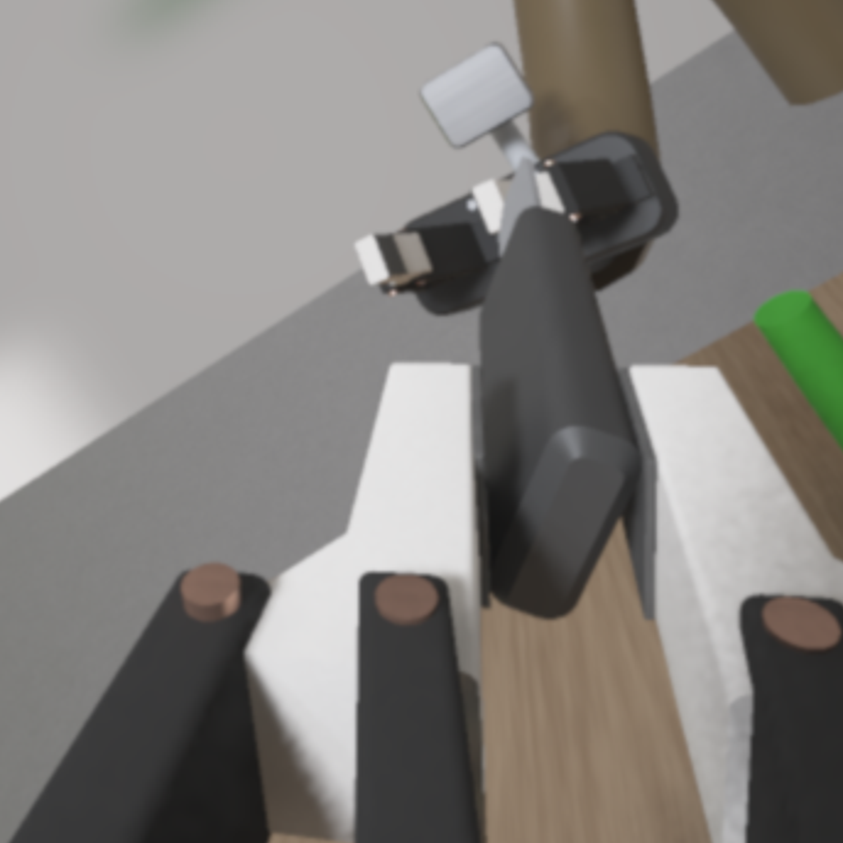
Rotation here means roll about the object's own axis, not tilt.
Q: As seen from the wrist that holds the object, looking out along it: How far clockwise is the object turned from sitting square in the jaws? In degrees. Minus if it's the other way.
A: 21
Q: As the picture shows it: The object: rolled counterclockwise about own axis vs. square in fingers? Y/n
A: no
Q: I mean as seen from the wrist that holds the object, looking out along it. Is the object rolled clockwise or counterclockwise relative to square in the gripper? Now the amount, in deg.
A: clockwise, 21 degrees
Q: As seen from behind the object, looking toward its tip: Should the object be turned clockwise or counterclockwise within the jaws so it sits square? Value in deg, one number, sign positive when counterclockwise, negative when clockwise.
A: 21
